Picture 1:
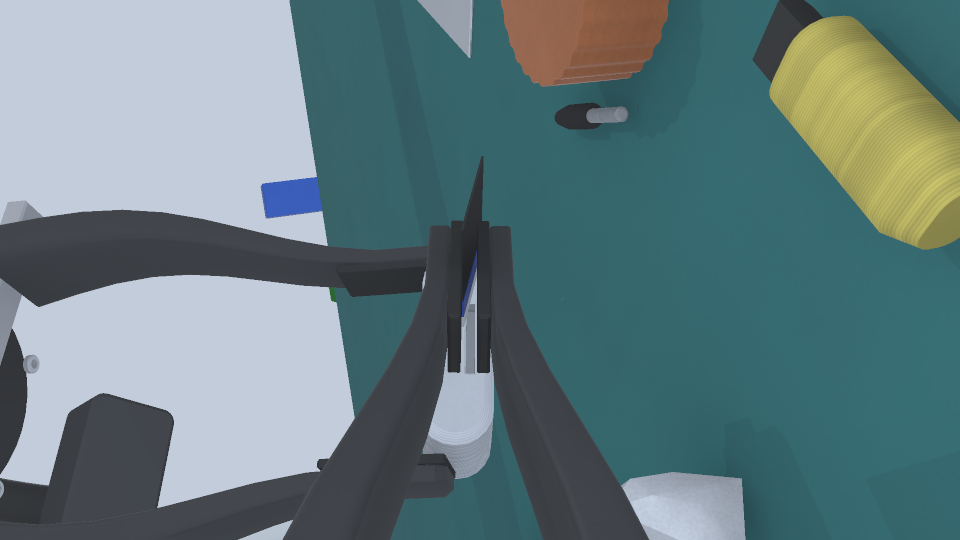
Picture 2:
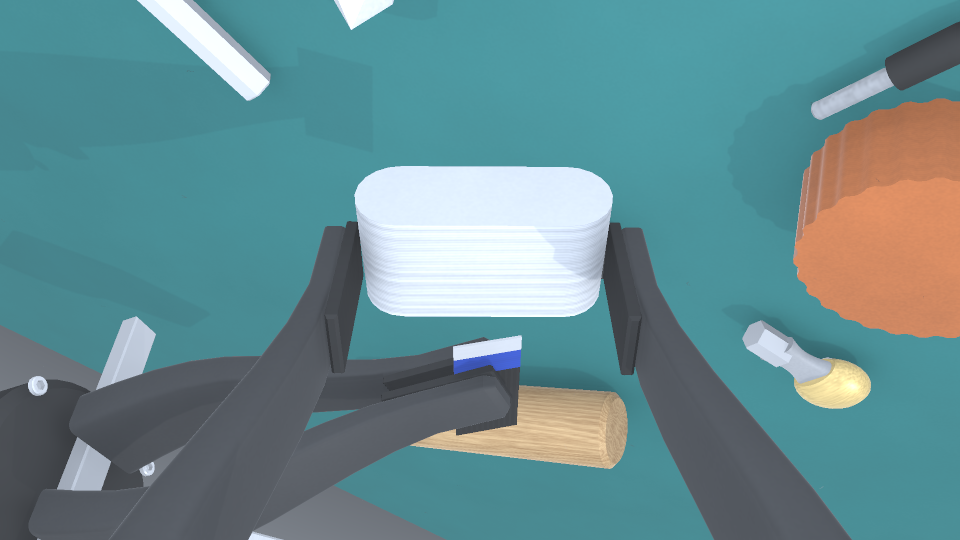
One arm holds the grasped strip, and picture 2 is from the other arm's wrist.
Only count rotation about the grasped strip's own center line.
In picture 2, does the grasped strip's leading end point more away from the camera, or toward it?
Toward

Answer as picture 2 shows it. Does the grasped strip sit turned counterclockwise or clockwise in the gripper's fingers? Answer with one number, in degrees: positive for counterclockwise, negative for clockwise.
12

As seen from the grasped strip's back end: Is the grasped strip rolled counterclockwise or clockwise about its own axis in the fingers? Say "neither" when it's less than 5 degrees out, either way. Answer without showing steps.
Clockwise
